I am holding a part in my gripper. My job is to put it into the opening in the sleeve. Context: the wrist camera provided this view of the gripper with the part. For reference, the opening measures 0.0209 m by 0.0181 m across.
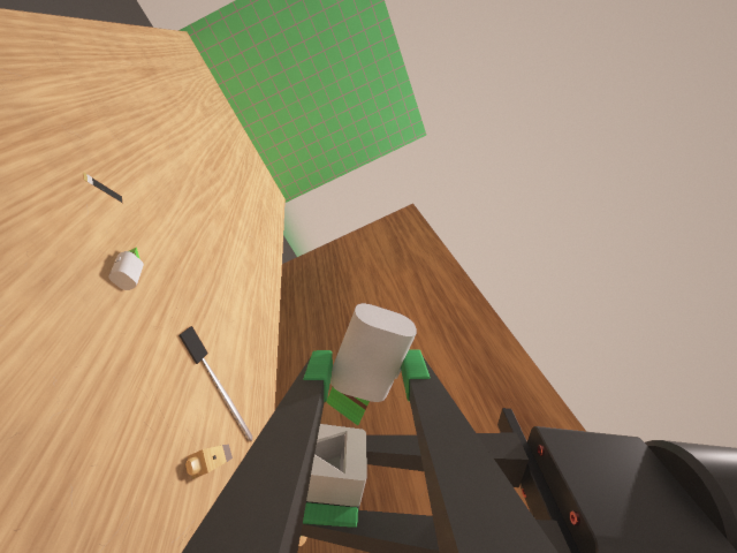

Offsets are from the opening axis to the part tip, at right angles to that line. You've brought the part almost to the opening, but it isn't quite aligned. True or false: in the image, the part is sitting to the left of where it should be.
False
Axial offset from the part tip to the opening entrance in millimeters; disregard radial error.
17.9 mm
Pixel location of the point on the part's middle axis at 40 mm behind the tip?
(380, 333)
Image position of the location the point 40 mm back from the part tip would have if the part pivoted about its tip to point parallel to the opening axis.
(363, 328)
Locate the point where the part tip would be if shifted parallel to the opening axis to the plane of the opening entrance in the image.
(341, 440)
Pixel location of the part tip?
(347, 408)
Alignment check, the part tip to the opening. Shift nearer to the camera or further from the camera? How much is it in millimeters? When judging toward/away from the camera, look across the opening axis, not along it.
Nearer, 5.9 mm
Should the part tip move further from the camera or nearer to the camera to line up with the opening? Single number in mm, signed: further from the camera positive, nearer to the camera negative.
-5.9
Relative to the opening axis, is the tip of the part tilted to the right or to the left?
Left
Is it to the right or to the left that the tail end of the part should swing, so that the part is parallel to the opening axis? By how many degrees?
Left, 9°
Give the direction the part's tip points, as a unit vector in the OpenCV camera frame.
[-0.34, 0.87, 0.36]
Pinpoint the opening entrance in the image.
(330, 449)
